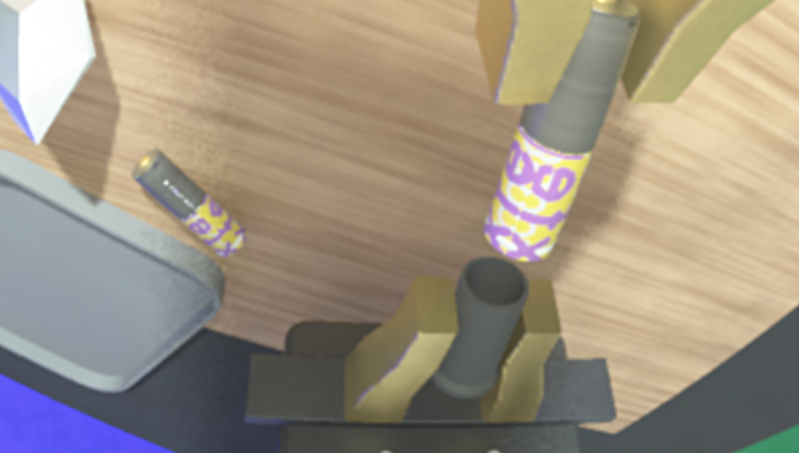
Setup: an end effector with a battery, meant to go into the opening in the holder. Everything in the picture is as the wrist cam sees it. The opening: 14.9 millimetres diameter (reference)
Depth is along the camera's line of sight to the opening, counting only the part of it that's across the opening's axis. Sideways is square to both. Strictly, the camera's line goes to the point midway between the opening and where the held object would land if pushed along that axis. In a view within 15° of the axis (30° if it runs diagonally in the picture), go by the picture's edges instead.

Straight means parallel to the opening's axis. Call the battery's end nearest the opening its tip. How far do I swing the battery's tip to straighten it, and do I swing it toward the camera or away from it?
2.5°, away from the camera
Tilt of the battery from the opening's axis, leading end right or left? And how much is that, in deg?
Left, 2.1°
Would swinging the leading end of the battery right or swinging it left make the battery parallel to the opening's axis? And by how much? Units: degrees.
Right, 2.1°
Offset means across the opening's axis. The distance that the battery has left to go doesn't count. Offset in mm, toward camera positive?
15 mm
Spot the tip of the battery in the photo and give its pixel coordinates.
(518, 237)
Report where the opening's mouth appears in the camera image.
(495, 282)
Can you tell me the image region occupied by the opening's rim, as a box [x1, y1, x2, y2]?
[465, 260, 524, 305]
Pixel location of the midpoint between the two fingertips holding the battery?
(578, 63)
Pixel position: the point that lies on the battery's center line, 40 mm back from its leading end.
(583, 53)
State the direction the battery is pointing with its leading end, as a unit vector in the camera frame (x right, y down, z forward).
[-0.05, 0.79, 0.62]
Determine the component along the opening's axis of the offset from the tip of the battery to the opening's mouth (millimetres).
28 mm
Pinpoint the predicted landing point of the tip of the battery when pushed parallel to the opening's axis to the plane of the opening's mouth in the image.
(483, 329)
